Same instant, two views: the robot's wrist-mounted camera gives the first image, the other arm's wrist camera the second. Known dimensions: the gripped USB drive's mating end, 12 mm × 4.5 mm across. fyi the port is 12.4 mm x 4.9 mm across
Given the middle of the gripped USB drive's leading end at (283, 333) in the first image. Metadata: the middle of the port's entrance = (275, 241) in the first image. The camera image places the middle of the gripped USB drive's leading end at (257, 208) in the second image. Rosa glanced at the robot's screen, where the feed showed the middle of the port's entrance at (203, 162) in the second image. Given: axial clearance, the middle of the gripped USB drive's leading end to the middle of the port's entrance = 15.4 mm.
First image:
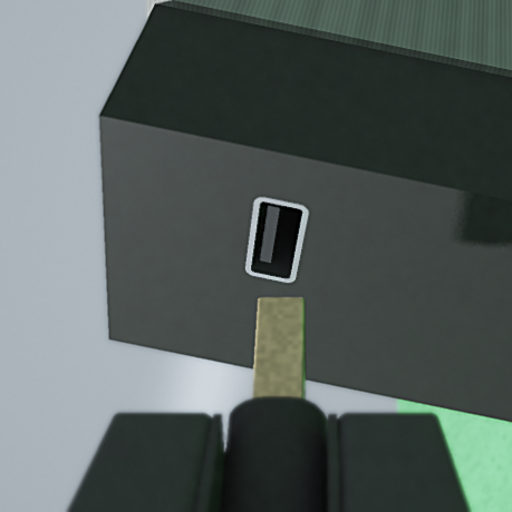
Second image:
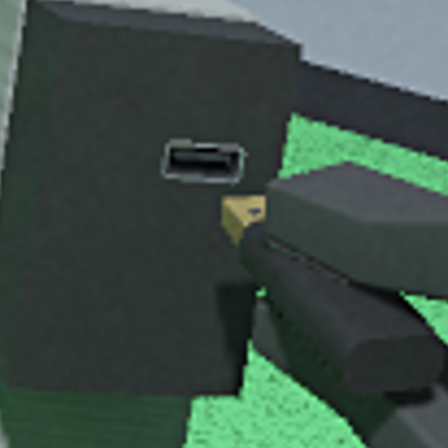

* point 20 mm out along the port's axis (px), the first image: (240, 386)
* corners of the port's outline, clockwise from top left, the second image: (170, 144), (241, 150), (236, 180), (165, 174)
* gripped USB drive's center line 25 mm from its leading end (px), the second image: (319, 279)
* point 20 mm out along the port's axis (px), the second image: (249, 195)
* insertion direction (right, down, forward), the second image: [-0.33, -0.23, 0.92]
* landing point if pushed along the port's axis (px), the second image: (222, 183)
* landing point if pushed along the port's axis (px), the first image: (306, 224)
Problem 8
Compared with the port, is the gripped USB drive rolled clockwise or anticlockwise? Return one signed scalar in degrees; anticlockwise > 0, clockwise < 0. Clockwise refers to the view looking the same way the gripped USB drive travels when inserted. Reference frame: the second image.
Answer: 8.4
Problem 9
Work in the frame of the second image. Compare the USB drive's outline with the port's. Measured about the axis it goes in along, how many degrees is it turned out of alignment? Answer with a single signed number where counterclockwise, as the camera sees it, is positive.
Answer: +8.4 degrees
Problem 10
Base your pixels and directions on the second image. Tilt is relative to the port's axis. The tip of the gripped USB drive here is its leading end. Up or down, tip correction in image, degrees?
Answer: Down 8.1°
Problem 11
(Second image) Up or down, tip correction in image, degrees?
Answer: Down 8.1°
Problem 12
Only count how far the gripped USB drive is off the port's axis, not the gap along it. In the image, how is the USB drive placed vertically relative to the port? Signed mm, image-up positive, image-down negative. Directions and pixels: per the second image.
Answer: -3.8 mm
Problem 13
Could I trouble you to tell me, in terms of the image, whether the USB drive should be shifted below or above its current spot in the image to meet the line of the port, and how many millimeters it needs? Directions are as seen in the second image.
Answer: Above, 3.8 mm
